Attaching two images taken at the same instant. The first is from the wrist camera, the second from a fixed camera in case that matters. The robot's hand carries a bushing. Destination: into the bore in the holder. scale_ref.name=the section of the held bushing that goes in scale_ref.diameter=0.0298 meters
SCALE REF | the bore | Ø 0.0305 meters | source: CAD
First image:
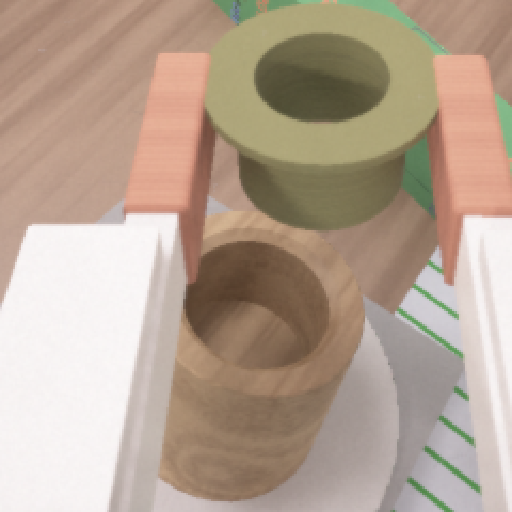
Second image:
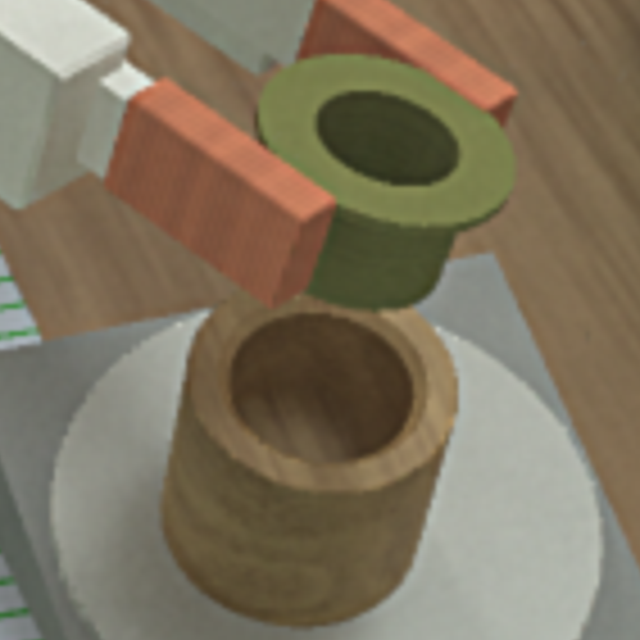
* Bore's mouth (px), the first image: [259, 294]
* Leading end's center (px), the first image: [321, 165]
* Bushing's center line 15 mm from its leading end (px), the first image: [321, 104]
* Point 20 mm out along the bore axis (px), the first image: [281, 229]
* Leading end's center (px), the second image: [348, 247]
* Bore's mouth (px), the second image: [323, 379]
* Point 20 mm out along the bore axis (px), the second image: [341, 303]
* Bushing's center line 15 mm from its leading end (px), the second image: [375, 171]
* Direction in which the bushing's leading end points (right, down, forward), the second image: [-0.22, 0.68, 0.70]
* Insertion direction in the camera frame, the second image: [-0.08, 0.54, 0.84]
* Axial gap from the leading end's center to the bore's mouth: 3.76 cm
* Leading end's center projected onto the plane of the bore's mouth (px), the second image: [313, 394]
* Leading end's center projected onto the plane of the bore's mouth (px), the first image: [275, 293]
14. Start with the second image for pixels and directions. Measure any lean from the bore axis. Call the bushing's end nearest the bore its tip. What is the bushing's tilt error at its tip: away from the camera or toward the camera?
The tip is off by 13° toward the camera.
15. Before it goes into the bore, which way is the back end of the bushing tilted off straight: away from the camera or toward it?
The back end is tilted 13° away from the camera.
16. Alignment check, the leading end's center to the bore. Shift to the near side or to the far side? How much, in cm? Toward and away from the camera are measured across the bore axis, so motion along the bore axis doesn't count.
0.33 cm to the far side
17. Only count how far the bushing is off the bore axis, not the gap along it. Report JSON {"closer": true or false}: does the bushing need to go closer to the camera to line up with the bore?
{"closer": false}
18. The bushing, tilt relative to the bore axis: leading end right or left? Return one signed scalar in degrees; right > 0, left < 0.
-5
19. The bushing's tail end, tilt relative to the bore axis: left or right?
Right
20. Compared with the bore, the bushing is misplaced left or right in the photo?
Left
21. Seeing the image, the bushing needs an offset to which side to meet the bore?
The right
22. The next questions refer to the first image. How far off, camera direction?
1.6 mm too far from the camera.
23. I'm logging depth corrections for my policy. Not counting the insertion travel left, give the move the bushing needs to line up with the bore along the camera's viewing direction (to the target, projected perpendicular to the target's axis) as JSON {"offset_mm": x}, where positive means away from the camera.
{"offset_mm": -1.6}
